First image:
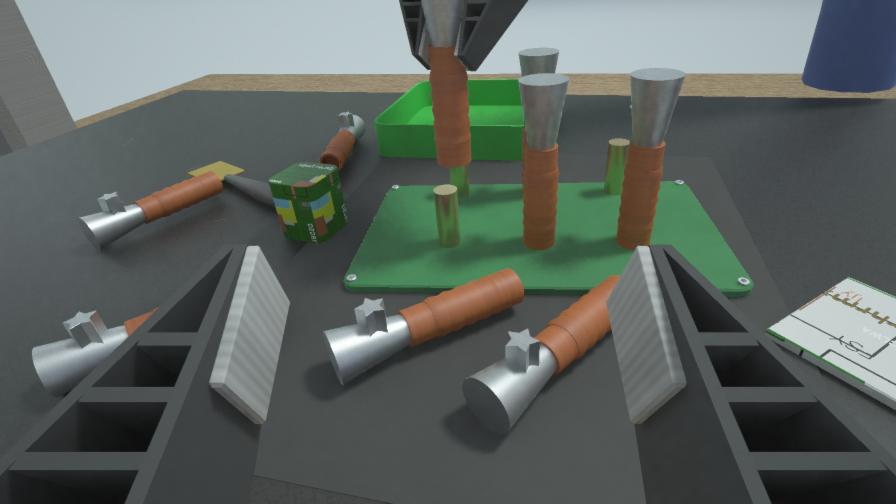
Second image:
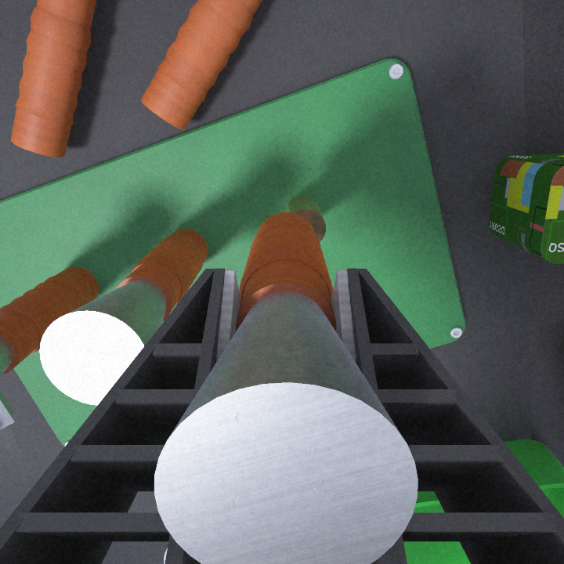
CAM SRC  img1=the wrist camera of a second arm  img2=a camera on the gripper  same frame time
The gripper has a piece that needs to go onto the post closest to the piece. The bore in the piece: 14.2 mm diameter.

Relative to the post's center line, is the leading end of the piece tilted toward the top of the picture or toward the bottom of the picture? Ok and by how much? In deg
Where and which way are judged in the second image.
0.0°

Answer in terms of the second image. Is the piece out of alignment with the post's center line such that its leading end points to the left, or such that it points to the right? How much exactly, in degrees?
0.0°
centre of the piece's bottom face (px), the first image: [454, 161]
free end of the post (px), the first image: [445, 189]
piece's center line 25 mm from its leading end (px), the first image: [451, 114]
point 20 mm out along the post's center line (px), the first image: [442, 155]
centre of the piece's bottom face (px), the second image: [286, 241]
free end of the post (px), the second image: [306, 228]
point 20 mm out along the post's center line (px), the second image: [309, 243]
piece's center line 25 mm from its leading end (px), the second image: [286, 268]
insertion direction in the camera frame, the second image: [0.00, -0.33, 0.95]
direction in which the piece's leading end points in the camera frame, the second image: [0.00, -0.33, 0.95]
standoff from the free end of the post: 17.6 mm
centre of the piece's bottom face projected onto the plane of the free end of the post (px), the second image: [286, 228]
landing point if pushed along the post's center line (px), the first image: [456, 191]

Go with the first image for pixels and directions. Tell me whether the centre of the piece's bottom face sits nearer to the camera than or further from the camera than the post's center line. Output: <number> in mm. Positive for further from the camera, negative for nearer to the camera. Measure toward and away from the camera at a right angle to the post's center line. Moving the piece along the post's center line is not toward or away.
-3.1

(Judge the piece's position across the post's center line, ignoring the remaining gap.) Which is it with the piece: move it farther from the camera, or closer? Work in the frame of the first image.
Move it farther from the camera, 3.1 mm.
